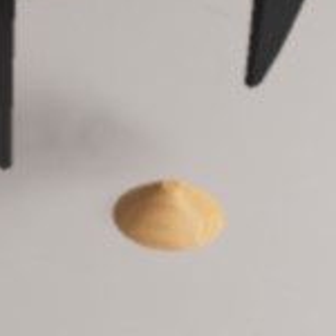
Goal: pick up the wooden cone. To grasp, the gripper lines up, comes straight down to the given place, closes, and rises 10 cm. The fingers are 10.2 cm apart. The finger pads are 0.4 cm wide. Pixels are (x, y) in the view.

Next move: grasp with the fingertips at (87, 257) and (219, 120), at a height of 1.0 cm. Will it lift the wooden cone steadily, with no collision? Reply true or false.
false
